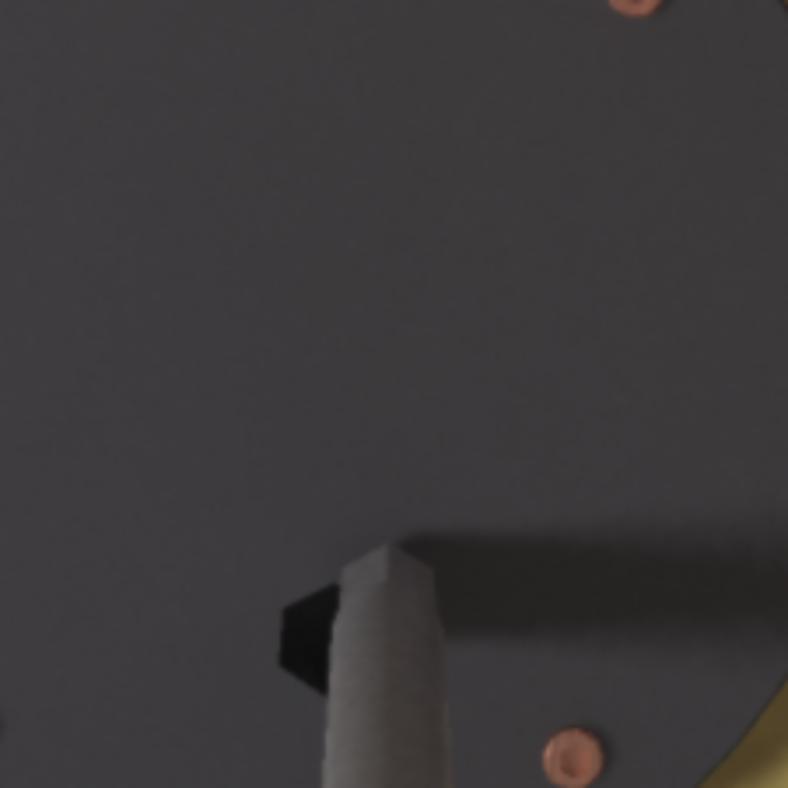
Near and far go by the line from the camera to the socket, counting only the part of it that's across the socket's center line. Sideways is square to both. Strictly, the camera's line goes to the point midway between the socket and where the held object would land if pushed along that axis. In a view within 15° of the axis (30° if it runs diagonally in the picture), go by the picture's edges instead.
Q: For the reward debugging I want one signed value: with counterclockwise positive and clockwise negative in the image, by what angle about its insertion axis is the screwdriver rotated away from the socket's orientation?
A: 5°

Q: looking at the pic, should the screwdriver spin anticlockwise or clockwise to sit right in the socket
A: clockwise

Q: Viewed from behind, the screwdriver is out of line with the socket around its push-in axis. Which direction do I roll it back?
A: Clockwise

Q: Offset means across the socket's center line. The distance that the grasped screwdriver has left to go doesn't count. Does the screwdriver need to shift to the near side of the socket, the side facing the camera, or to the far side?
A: far

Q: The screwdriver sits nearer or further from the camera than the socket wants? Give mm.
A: Nearer, 2 mm.

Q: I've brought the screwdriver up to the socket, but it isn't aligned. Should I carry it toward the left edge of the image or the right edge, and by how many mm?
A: The left edge, 5 mm

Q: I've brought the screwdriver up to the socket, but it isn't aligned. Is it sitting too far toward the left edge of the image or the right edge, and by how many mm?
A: The right edge, 5 mm

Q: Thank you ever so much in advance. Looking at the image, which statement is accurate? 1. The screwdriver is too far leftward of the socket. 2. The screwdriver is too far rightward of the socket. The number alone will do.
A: 2

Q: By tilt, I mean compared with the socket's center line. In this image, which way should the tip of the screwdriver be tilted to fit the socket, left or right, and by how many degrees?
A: Left, 8 degrees
